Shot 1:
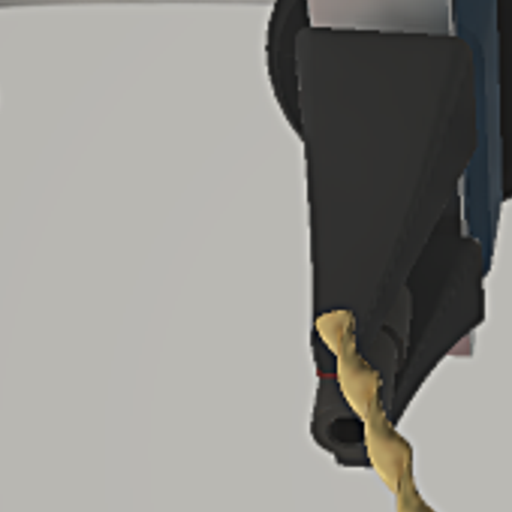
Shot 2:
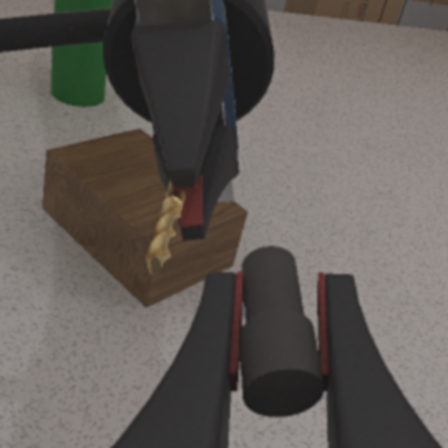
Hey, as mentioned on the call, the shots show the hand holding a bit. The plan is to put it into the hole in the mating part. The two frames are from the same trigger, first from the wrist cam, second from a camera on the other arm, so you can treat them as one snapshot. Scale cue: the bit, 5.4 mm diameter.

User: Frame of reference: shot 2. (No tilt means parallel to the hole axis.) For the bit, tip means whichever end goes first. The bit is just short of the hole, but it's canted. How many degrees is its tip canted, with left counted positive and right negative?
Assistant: +2.4°
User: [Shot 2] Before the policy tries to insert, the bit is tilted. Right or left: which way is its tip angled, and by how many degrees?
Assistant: Left, 2.4 degrees
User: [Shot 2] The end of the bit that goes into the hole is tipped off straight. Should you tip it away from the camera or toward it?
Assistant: away
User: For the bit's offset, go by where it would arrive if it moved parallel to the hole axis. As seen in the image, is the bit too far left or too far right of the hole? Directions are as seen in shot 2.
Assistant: Too far left
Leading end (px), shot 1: x=334, y=318
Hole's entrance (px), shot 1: x=348, y=433
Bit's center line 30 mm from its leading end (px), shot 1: x=396, y=466
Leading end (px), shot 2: x=155, y=267
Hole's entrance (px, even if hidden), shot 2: x=268, y=264
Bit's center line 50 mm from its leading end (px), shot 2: x=175, y=196
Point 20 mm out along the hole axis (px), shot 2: x=262, y=206
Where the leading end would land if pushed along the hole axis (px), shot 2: x=155, y=274
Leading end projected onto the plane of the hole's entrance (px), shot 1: x=335, y=308
